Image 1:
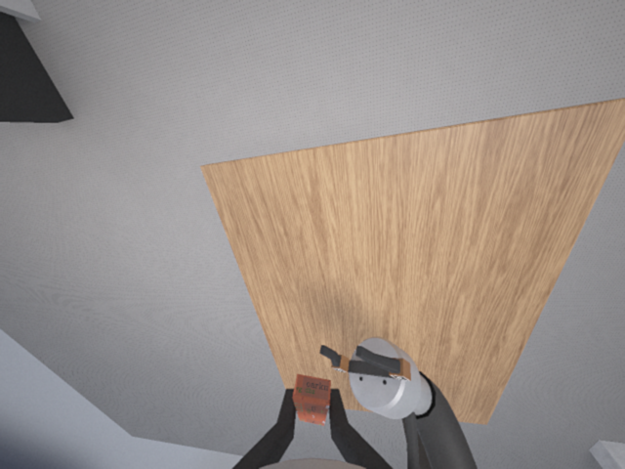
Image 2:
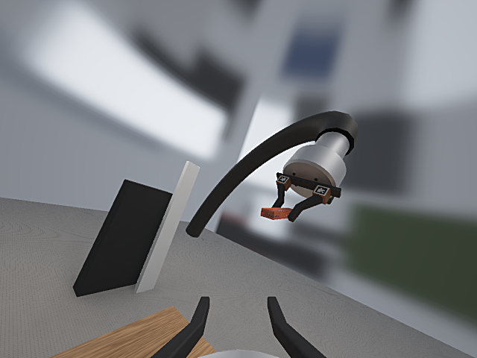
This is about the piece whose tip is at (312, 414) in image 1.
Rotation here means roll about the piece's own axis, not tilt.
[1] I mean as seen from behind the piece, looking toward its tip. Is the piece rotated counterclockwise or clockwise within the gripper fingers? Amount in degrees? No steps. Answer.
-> 9 degrees clockwise
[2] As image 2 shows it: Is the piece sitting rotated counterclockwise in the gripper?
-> Yes
